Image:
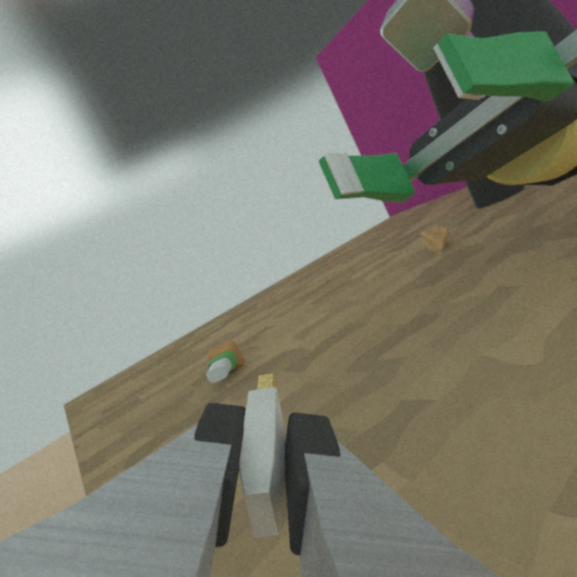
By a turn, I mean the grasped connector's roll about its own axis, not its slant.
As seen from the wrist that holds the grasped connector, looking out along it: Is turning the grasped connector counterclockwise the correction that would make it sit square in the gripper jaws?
no
